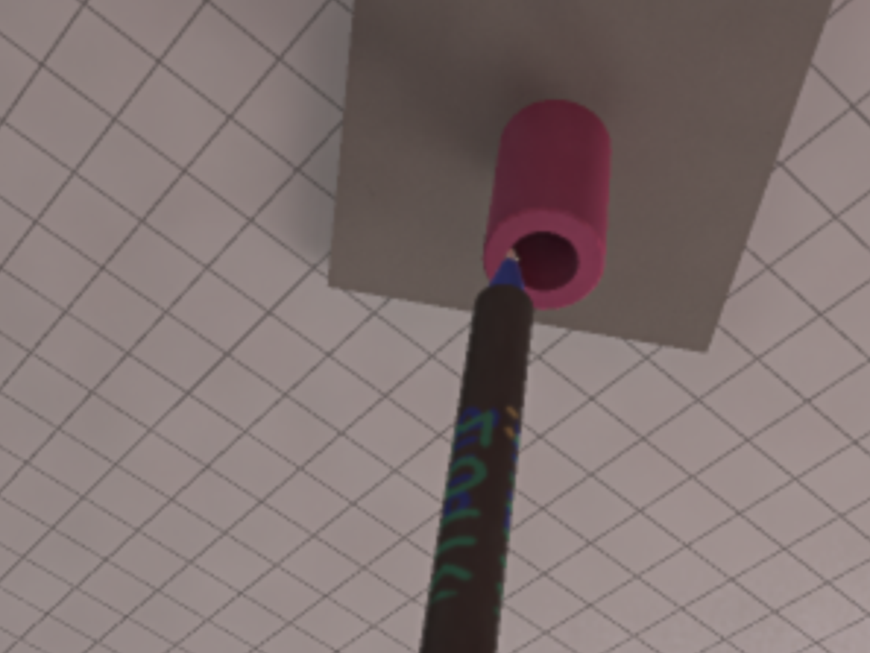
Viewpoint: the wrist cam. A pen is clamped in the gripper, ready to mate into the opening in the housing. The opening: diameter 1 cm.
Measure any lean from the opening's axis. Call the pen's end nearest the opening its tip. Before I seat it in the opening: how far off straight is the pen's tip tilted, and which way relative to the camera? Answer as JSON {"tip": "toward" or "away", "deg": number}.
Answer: {"tip": "away", "deg": 2}

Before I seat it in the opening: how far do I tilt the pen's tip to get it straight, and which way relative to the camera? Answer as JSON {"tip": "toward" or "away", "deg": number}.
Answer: {"tip": "toward", "deg": 2}

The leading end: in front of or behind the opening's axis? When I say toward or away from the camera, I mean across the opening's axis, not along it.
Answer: in front

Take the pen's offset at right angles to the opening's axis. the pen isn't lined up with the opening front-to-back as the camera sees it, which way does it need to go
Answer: back, away from the camera

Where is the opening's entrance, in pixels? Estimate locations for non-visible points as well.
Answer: [543, 261]

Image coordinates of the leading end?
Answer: [511, 251]

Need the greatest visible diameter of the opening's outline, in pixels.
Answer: 72

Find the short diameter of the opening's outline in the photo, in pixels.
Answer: 60

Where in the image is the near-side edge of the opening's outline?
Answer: [547, 231]

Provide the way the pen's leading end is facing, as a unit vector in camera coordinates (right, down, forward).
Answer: [0.12, -0.72, 0.68]

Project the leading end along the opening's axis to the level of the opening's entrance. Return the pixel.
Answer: [513, 239]
